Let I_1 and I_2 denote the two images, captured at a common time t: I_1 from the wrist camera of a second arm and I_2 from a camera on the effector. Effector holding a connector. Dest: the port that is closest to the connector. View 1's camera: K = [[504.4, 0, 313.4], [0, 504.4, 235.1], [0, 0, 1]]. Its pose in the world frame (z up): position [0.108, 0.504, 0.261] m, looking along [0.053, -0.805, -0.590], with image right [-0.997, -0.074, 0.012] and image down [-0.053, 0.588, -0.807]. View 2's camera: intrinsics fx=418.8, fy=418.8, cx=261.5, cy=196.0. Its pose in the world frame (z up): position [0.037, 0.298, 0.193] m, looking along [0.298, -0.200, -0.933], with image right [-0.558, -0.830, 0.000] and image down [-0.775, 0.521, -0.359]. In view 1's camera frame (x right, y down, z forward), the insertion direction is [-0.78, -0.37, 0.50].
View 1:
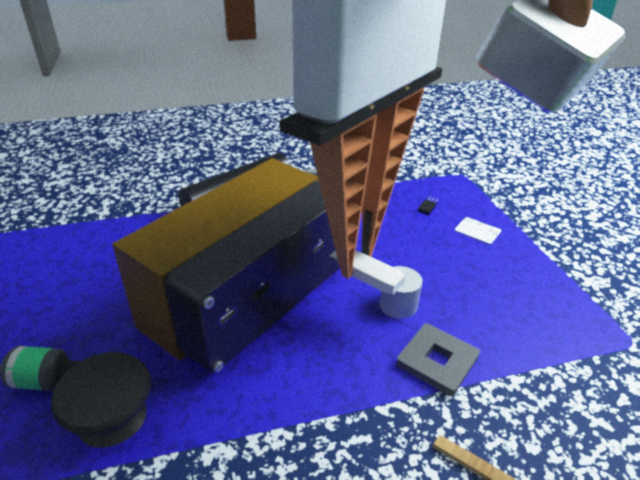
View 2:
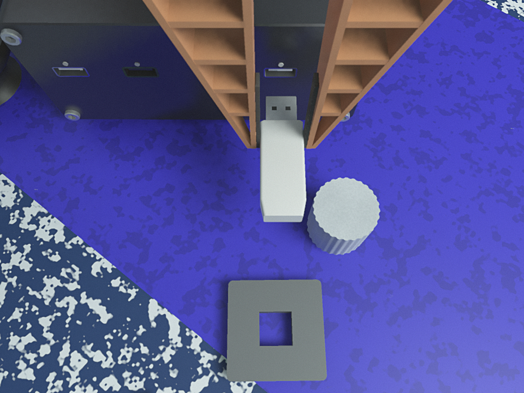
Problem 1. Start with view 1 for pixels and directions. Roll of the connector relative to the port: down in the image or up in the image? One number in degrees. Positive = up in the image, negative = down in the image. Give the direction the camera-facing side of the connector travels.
0
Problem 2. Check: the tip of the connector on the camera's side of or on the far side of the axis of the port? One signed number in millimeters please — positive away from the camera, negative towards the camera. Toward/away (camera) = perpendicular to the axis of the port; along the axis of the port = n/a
-0.1
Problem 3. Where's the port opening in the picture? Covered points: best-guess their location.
(319, 246)
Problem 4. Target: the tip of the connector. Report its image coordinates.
(334, 253)
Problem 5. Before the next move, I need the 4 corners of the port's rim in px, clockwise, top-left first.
(313, 247), (325, 239), (324, 245), (313, 253)
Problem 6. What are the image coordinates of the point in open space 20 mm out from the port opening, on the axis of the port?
(343, 258)
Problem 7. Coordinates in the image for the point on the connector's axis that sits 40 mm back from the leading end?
(385, 278)
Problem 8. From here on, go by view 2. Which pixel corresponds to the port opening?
(280, 72)
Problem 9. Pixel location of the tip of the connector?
(280, 99)
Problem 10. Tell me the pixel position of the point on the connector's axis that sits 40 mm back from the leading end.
(282, 193)
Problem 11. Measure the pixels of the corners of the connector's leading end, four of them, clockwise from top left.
(265, 95), (296, 95), (295, 102), (265, 102)
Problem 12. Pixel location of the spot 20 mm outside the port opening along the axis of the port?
(280, 115)
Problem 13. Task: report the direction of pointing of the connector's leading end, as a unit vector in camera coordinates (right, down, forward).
[0.00, -0.93, 0.36]
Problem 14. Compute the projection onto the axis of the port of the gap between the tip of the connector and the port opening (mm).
12.7 mm
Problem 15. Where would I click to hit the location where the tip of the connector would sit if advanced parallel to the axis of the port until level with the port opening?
(280, 72)
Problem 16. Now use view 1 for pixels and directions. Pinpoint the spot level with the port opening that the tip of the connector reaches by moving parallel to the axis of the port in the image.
(319, 246)
